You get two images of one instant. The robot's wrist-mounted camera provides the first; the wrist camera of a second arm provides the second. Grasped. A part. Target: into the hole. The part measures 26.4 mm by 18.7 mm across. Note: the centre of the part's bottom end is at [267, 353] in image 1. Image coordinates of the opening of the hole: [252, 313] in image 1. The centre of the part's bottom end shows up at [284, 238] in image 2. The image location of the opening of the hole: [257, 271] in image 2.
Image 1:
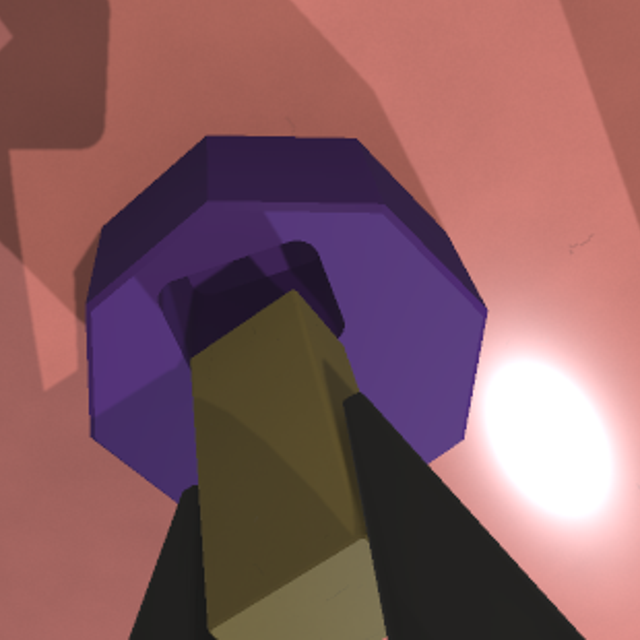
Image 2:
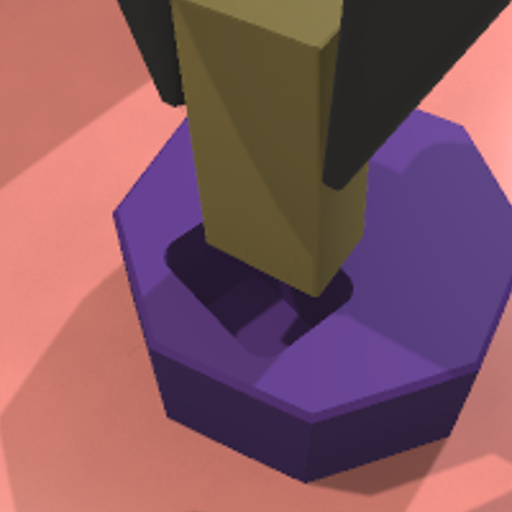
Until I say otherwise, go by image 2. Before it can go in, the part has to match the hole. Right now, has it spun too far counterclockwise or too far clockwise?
counterclockwise
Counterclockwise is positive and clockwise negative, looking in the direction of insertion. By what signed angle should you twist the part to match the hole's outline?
-16.3°
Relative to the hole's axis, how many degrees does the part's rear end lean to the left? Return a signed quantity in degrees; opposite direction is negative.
2.2
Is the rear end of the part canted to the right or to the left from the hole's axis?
left
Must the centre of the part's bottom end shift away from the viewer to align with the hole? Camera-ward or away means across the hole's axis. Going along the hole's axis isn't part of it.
no
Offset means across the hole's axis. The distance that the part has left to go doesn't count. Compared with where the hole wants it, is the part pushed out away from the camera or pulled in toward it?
Pushed out
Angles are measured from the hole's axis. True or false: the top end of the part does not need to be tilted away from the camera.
True
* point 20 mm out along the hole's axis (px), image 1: [258, 376]
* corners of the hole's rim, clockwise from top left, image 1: [150, 288], [311, 234], [350, 337], [198, 386]
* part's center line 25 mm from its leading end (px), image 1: [285, 439]
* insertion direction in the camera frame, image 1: [-0.03, -0.40, 0.92]
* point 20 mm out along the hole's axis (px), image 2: [256, 210]
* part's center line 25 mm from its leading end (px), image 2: [281, 152]
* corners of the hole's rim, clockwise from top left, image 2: [154, 253], [253, 188], [363, 289], [262, 366]
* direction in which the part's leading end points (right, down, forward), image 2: [0.05, 0.60, 0.80]
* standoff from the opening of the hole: 4.2 mm
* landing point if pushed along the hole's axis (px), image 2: [284, 250]
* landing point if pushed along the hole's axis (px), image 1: [266, 340]
